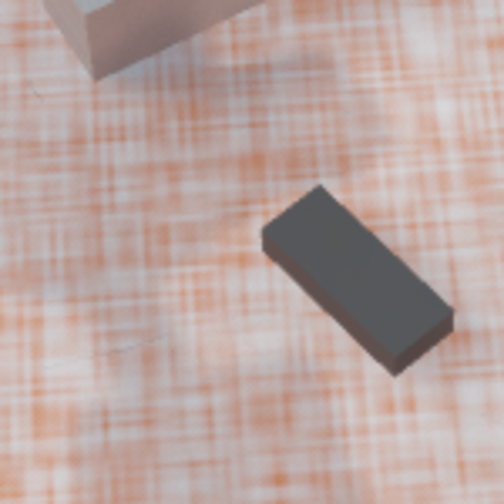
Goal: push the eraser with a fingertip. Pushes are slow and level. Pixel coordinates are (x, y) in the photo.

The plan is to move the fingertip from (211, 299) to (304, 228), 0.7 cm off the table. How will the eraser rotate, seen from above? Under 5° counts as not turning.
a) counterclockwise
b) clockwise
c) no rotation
b
